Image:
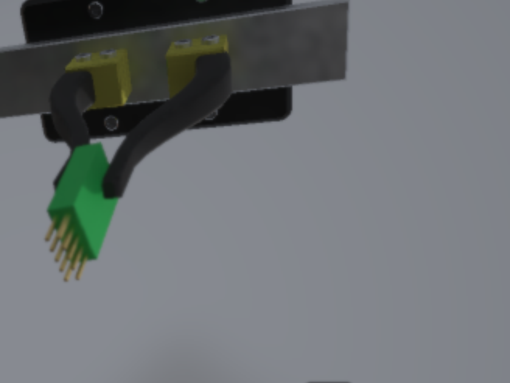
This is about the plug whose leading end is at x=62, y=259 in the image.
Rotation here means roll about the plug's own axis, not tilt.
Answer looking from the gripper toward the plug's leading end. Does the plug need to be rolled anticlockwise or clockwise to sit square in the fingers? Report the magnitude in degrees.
anticlockwise, 9°
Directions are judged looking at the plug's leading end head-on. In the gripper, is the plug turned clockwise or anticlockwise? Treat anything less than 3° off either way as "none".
anticlockwise
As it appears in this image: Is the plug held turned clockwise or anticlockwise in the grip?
anticlockwise
